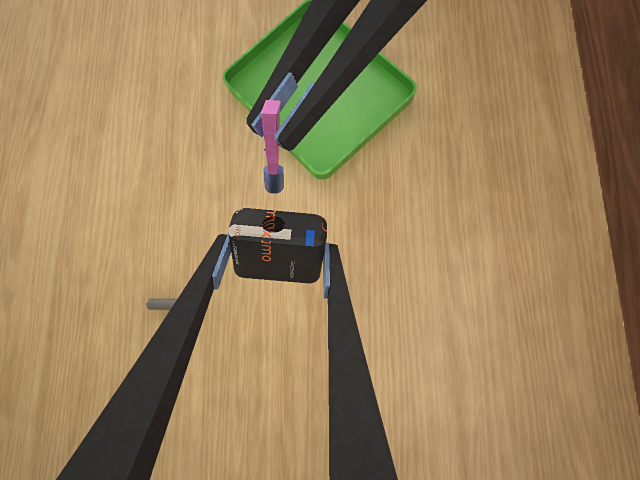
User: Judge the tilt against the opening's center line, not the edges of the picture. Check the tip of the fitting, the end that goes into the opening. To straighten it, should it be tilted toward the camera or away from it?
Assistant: Away from it
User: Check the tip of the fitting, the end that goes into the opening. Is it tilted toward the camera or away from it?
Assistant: Toward the camera
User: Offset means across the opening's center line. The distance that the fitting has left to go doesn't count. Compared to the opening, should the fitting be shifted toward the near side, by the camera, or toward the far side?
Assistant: Toward the near side, 18.8 mm.
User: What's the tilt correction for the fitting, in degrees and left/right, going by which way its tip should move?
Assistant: 2° left
